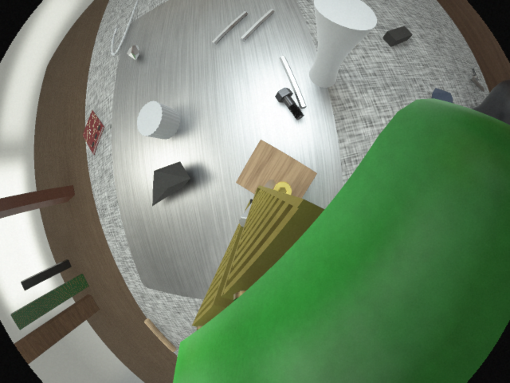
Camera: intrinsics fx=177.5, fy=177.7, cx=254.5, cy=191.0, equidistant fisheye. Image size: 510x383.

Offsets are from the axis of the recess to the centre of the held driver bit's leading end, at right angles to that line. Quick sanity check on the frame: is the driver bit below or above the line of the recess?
Above
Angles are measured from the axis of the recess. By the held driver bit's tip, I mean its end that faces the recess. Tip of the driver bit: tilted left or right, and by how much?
Right by 7.7°
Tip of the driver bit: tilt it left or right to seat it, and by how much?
Left by 7.7°
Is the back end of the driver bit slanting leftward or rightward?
It slants leftward.
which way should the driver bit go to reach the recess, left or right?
right
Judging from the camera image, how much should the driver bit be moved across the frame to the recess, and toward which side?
7.5 mm toward the right
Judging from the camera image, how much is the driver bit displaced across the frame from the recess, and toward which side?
7.5 mm toward the left
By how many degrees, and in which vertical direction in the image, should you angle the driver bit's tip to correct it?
13.4° down
